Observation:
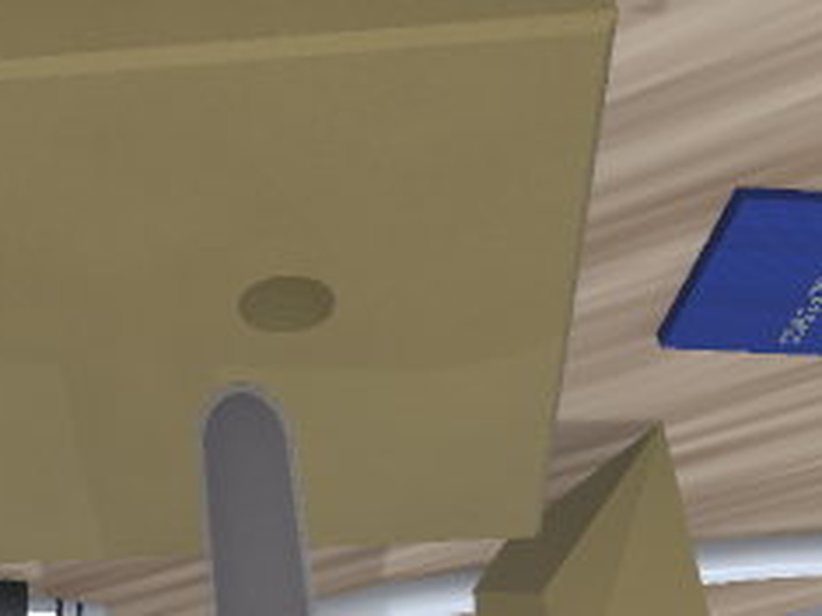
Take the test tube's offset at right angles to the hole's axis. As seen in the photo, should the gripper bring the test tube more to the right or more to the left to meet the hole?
It should bring it more to the right.
